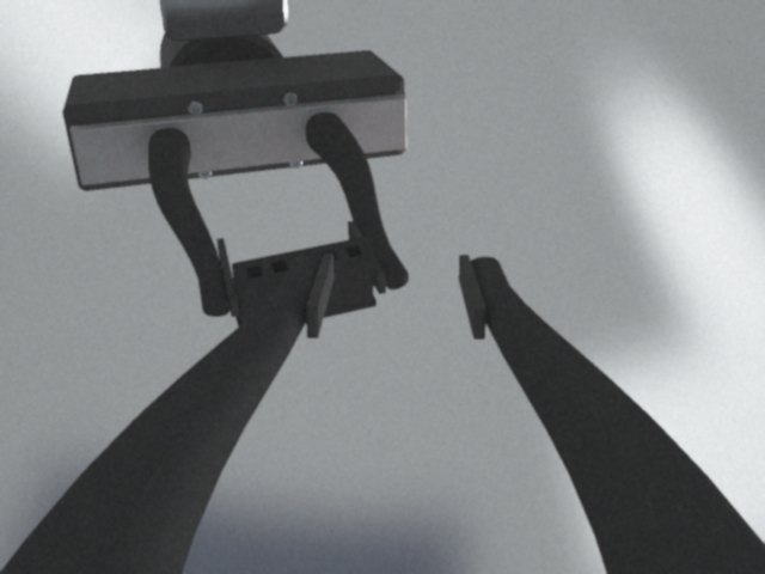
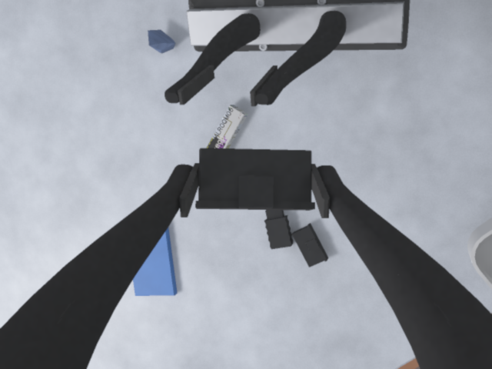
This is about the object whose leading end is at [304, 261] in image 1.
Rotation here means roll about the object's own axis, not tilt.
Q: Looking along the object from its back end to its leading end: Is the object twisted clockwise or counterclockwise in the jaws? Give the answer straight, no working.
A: Clockwise

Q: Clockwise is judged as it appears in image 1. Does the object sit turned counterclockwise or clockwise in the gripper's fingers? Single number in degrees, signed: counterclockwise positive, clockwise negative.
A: 4

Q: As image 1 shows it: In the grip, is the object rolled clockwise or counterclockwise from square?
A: Counterclockwise
